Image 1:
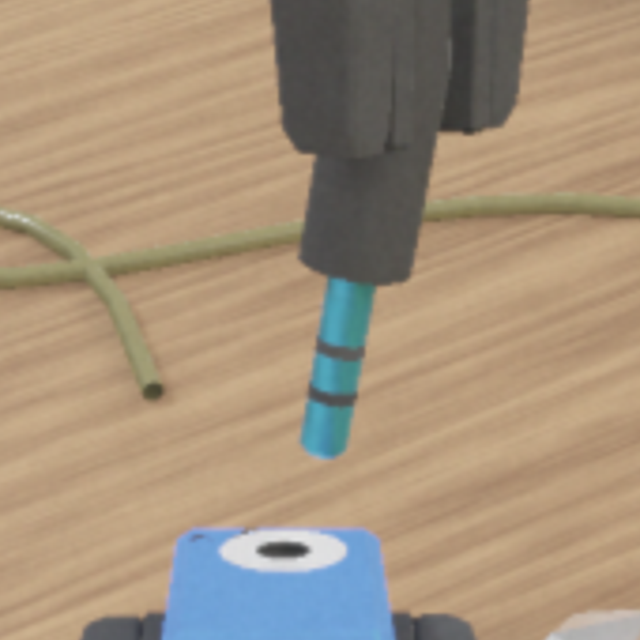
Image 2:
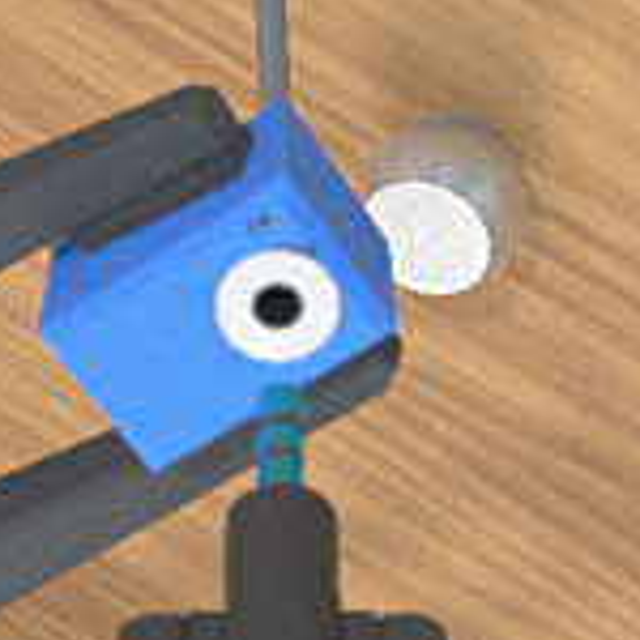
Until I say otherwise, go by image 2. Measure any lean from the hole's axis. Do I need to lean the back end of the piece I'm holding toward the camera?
Yes.
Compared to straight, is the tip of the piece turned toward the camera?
Yes
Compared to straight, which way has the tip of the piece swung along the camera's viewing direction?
Toward the camera
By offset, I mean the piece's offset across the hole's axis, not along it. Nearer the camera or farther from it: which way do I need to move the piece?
Nearer the camera.
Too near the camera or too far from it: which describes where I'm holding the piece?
Too far from it.
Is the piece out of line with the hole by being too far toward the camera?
No
